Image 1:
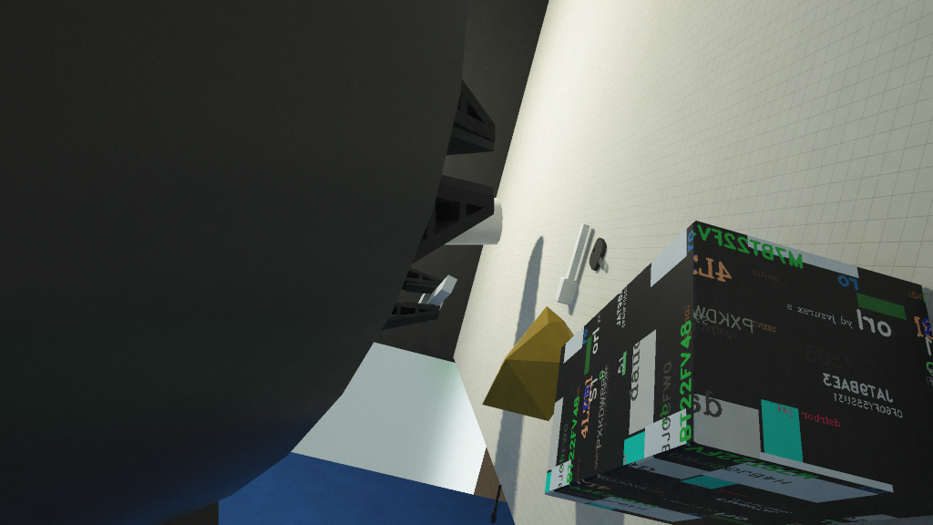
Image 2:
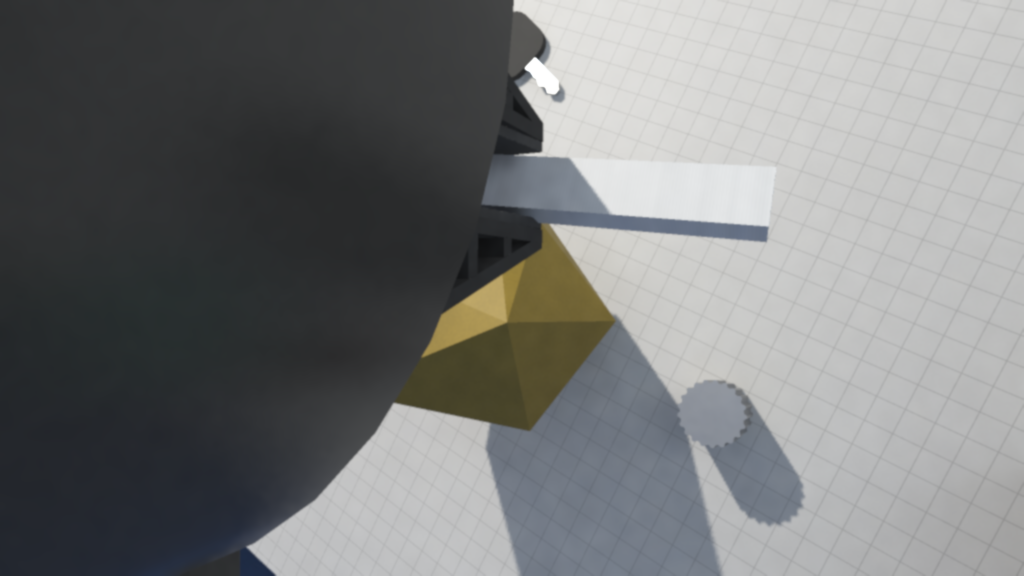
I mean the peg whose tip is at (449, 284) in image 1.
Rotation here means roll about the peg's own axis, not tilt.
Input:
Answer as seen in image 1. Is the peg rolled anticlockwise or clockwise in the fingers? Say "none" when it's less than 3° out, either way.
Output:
Clockwise
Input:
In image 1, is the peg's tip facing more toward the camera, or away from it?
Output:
Toward
